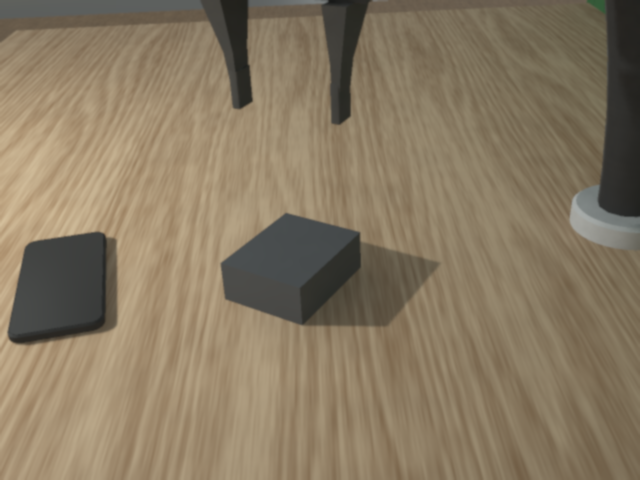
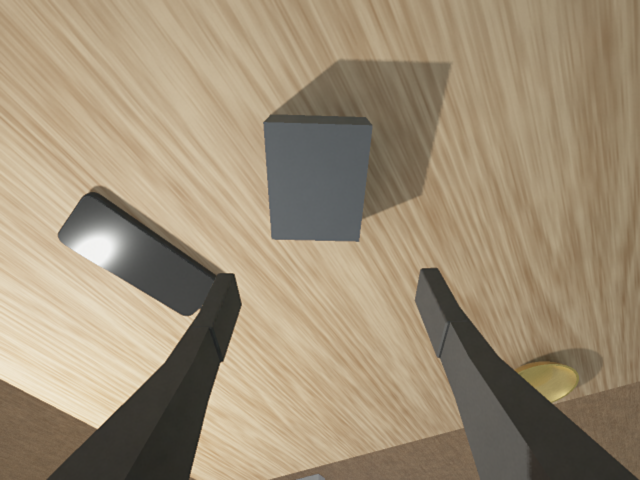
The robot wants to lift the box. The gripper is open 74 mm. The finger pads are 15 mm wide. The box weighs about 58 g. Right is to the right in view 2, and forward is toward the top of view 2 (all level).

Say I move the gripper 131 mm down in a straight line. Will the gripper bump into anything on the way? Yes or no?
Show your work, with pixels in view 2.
Path of the gripper's tip: [327, 287] to [324, 179]
Height above the table: 148 mm to 17 mm
After 114 mm, a finger hits the box at [272, 177].
Answer: Yes
